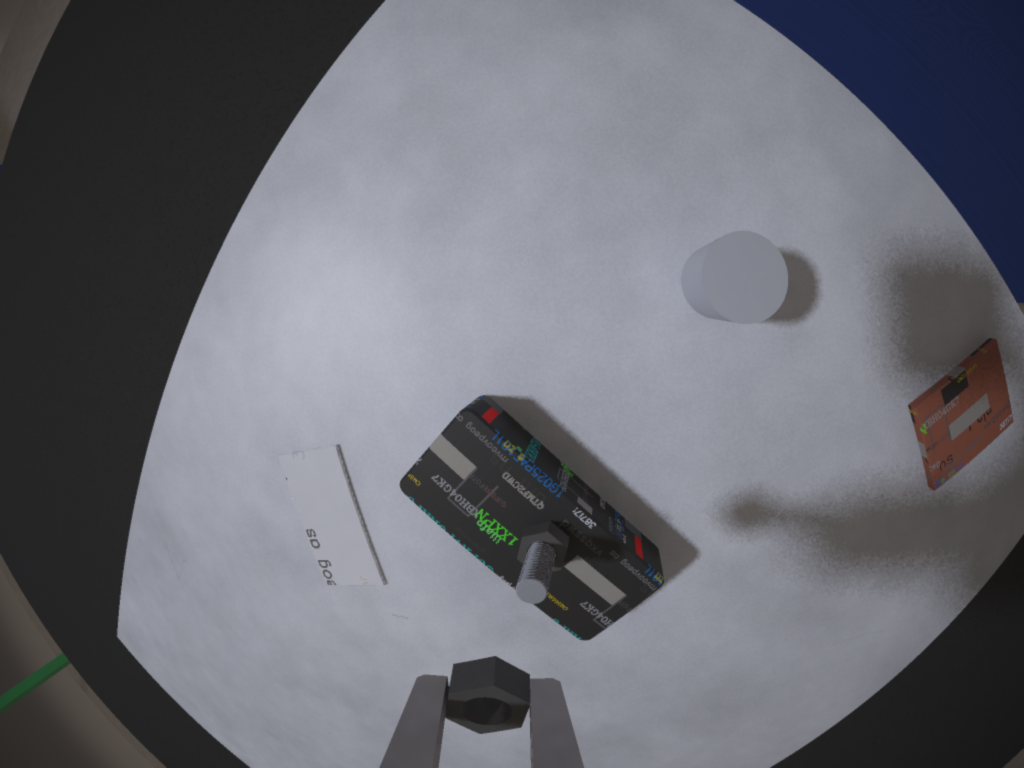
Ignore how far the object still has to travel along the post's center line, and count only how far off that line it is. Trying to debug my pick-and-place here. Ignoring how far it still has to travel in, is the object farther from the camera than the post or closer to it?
Closer
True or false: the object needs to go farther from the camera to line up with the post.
True
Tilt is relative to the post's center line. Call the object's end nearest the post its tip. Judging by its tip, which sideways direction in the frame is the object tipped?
Left
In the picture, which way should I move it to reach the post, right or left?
right
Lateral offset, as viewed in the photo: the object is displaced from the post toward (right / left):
Left
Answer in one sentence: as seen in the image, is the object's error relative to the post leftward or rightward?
Its error is leftward.
